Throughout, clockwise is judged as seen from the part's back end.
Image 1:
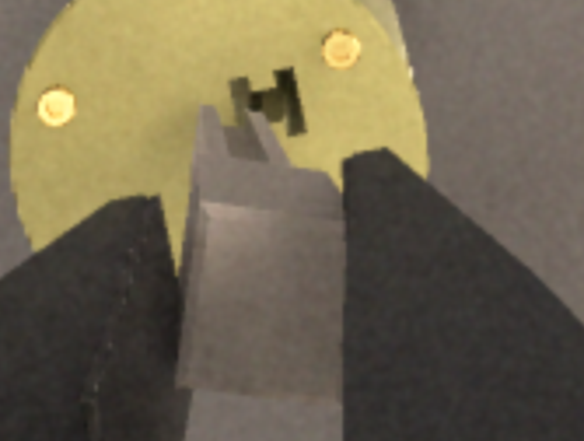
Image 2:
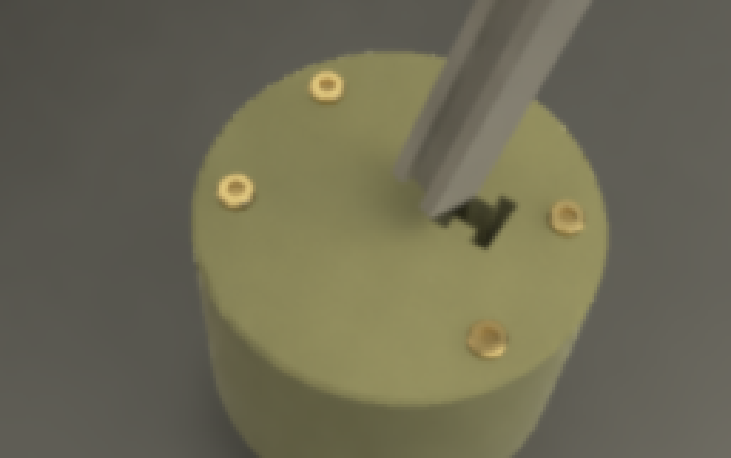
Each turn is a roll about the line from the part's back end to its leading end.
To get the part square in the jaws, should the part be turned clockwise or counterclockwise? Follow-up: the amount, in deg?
19.4° counterclockwise
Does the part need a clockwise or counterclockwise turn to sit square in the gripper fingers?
counterclockwise
